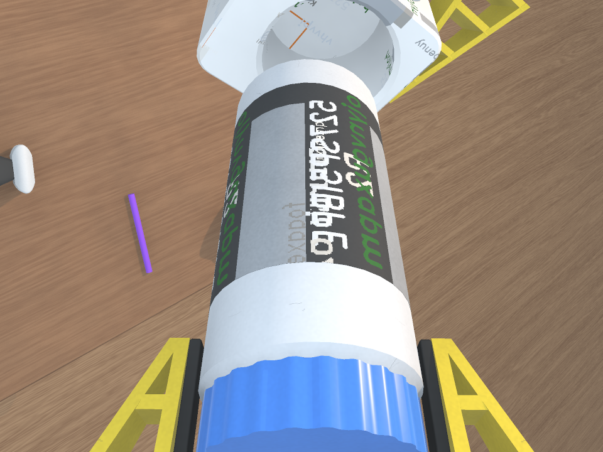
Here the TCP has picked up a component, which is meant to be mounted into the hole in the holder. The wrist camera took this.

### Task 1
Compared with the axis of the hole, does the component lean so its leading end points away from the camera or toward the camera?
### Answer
away
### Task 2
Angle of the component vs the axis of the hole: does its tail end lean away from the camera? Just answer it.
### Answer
no
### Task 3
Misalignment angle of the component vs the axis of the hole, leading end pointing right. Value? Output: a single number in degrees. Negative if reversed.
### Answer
0
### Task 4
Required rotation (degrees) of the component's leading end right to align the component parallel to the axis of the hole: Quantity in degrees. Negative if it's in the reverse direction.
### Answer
0
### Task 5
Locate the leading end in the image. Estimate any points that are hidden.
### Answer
(306, 119)
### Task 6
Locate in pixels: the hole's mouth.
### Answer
(328, 65)
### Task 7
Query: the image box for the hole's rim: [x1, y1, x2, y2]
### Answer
[261, 1, 394, 118]
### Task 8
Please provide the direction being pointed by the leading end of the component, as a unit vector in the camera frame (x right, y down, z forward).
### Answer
[0.00, -0.74, 0.67]
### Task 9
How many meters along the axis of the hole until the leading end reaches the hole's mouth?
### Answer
0.030 m
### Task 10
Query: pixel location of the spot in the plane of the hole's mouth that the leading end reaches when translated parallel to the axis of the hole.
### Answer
(306, 66)
